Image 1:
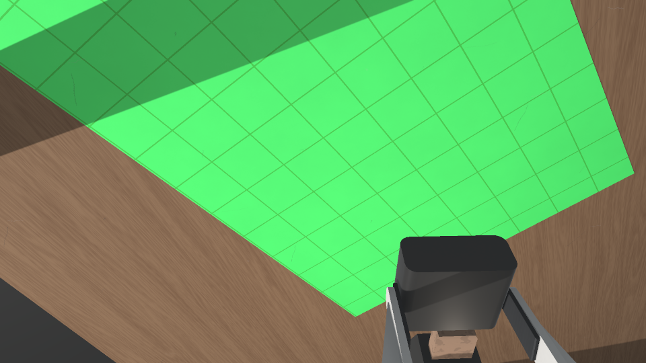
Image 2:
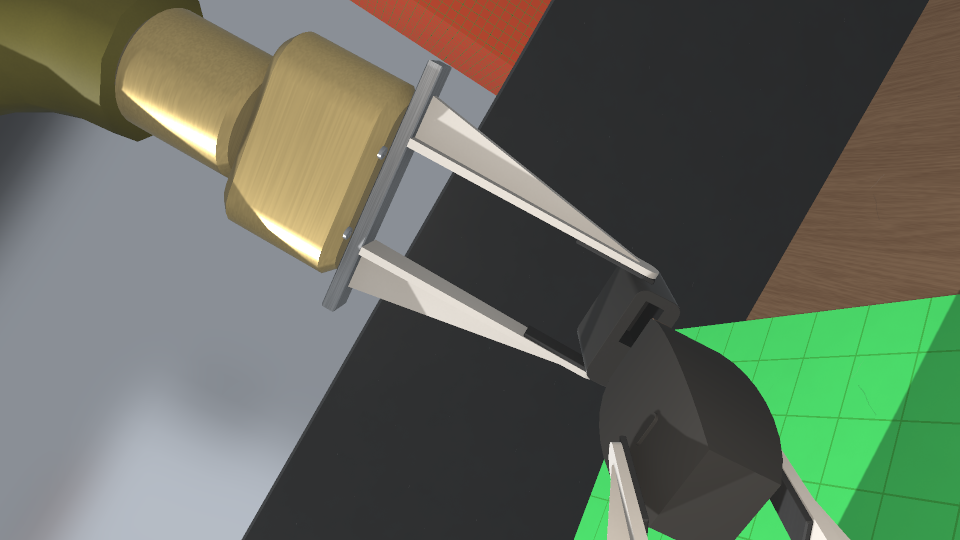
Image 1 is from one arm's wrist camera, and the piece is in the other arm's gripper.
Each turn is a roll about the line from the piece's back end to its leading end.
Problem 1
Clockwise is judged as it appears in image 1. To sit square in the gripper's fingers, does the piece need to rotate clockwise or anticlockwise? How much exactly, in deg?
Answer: clockwise, 28°
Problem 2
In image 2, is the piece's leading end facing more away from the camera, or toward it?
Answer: away
